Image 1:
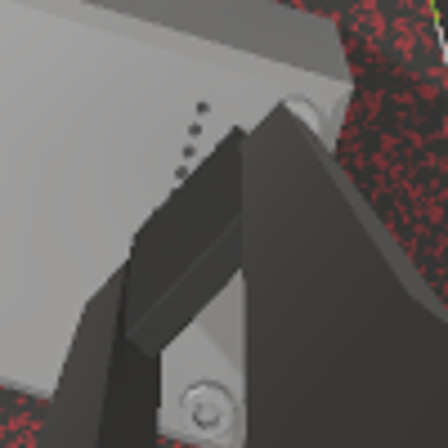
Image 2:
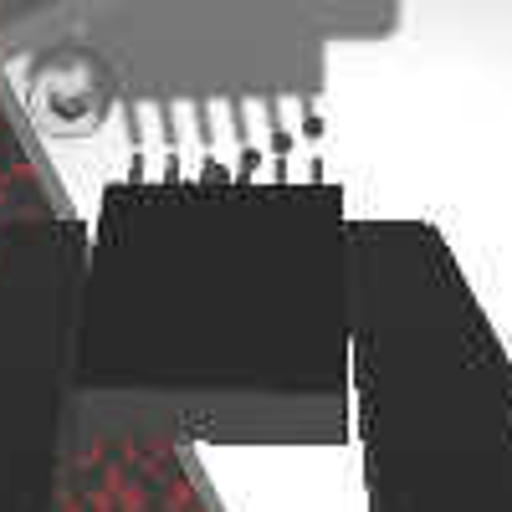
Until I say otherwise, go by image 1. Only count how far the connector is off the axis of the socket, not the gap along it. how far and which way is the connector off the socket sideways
1.1 mm right
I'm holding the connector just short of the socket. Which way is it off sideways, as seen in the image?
Right.
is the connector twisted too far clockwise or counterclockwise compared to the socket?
clockwise
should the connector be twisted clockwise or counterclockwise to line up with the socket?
counterclockwise
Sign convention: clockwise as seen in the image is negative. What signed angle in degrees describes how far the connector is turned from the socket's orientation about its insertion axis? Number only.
-26.8
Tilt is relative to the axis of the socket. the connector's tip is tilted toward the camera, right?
no
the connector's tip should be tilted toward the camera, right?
yes
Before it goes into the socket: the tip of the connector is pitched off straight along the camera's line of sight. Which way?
Away from the lens
